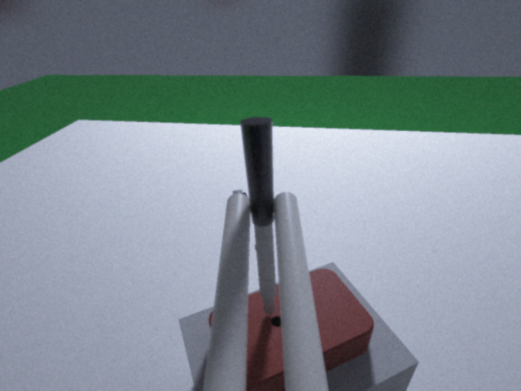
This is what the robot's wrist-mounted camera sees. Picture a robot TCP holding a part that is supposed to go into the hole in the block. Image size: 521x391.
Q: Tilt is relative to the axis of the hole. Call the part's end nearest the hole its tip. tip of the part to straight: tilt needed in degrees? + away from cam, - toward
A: +7°
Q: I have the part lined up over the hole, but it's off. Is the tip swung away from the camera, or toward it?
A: Toward the camera.
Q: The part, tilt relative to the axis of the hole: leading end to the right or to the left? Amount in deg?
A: right, 1 degree
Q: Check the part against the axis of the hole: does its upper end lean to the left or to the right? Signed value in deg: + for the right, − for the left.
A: -1
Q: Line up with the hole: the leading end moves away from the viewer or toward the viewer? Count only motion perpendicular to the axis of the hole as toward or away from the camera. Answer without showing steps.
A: toward
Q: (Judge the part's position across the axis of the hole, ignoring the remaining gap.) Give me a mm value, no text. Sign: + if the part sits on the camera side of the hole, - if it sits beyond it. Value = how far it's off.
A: -4
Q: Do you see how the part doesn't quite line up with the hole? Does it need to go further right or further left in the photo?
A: It needs to go further right.
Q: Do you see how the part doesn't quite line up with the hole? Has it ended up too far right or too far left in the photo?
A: It's ended up too far left.
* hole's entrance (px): [277, 321]
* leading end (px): [269, 310]
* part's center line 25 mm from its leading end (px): [266, 268]
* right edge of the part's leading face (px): [274, 310]
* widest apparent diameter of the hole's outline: 12 px
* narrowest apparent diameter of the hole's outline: 11 px
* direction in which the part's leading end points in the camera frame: [0.06, 0.89, 0.45]
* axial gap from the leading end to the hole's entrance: 2 mm
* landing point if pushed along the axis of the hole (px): [269, 313]
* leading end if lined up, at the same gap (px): [277, 318]
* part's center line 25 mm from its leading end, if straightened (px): [267, 273]
